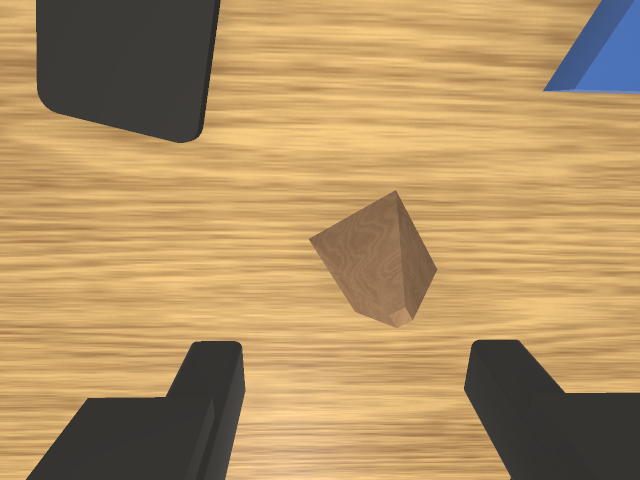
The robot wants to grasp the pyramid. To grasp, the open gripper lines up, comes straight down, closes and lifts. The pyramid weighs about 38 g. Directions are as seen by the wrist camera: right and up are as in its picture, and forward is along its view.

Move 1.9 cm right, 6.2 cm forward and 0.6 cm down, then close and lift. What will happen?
It slips out as the fingers close.

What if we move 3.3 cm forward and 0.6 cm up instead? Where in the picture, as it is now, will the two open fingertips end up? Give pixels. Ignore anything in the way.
(263, 315) and (429, 315)

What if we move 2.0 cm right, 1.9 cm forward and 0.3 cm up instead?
(319, 335) and (503, 334)

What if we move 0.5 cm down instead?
(245, 385) and (464, 383)

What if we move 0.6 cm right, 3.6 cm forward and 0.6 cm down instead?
(282, 348) and (443, 347)
